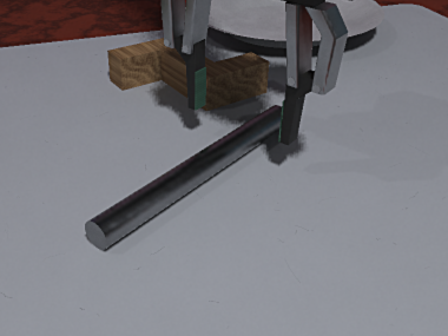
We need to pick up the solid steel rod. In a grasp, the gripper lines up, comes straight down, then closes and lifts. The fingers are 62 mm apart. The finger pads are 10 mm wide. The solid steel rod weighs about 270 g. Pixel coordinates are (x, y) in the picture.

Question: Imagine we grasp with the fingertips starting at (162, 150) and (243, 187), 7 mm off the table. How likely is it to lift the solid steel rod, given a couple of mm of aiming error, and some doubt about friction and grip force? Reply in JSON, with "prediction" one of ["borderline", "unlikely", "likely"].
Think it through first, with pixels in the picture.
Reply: Way in: clear.
The fingers overlap it by 9 mm from their tips.
Width at the pads: 16 mm
Once gripped, the pads press on it head-on.
Weight: about 270 g
Center of mass: (201, 166), 0 mm horizontally from the middle of where it's gripped
The pads can hold that.
Answer: {"prediction": "likely"}
